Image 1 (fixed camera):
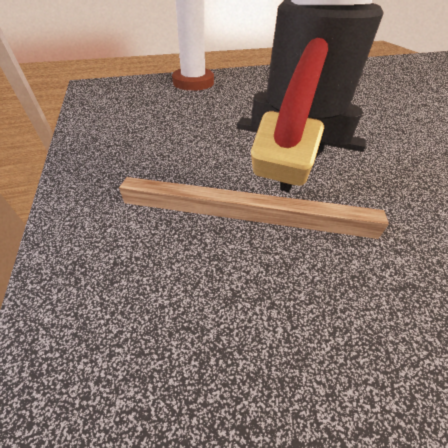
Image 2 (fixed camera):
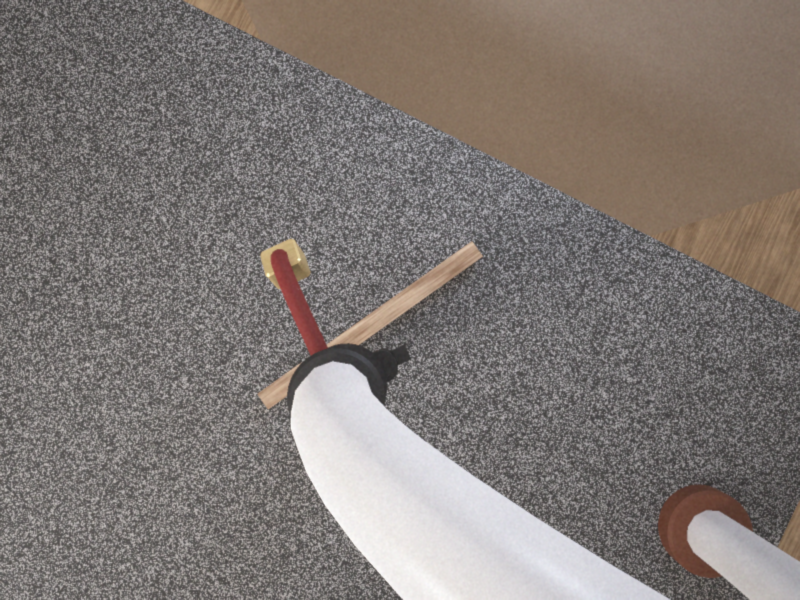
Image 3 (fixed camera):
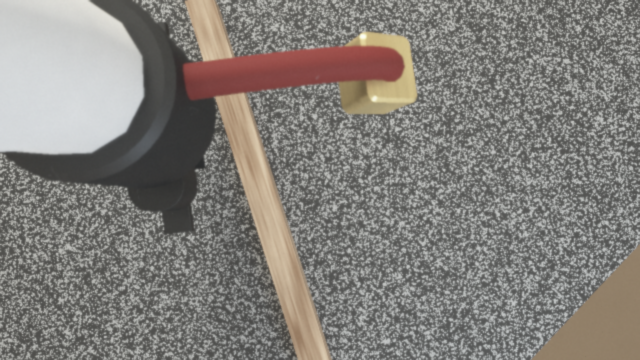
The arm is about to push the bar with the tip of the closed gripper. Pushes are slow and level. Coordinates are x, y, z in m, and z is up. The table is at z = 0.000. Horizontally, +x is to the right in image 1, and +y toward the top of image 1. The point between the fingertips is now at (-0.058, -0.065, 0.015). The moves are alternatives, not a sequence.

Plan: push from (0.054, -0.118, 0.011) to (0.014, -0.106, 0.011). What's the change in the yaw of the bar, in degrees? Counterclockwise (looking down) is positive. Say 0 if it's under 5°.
0

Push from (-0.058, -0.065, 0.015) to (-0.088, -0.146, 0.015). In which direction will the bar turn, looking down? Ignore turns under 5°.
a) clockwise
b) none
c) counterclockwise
a

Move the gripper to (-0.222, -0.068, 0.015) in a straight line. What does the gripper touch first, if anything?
The bar

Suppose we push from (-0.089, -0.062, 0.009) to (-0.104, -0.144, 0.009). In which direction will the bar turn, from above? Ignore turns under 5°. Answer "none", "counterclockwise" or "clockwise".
clockwise

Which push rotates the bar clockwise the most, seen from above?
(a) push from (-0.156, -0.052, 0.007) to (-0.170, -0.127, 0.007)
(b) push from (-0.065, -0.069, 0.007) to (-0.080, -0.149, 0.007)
(b)

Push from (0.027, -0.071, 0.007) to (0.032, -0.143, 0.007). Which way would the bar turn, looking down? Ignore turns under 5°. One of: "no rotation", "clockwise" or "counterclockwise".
clockwise

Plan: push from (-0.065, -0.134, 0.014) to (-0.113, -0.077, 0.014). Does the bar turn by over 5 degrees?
No

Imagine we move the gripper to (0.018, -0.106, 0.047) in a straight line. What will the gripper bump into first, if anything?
Nothing
